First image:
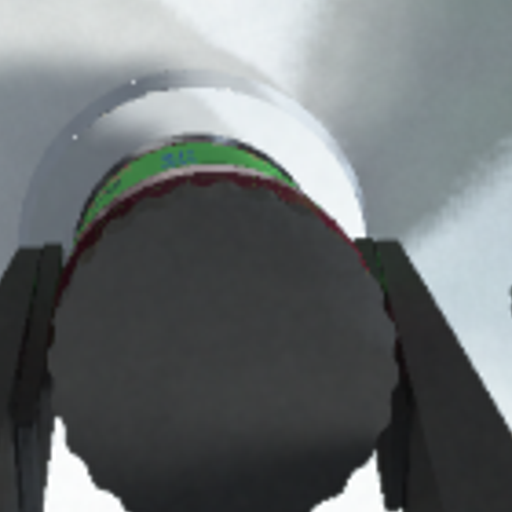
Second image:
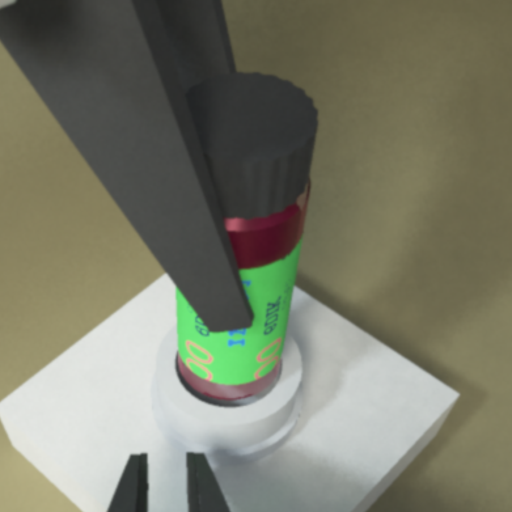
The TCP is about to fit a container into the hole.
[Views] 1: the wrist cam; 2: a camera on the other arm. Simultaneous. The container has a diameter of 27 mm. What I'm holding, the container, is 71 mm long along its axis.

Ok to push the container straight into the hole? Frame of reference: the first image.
Yes. It's lined up and straight, so guide it straight in.

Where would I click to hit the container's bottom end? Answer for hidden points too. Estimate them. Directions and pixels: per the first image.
[197, 257]

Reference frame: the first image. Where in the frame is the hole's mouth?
[197, 258]

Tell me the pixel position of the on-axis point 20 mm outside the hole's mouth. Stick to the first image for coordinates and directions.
[203, 280]

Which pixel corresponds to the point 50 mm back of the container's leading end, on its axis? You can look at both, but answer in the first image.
[213, 323]

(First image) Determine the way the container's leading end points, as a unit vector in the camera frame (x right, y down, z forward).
[-0.04, -0.11, 0.99]

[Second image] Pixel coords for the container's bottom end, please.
[228, 362]

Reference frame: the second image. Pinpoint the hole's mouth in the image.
[228, 362]

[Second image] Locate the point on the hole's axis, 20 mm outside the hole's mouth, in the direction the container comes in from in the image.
[231, 312]

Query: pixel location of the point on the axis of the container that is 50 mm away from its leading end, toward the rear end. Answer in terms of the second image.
[238, 212]

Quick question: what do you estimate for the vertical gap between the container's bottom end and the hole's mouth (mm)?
0 mm

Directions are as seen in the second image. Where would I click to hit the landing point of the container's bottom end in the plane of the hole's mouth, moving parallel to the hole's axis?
[228, 362]

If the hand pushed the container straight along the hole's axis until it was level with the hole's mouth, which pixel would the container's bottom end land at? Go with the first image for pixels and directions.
[197, 257]
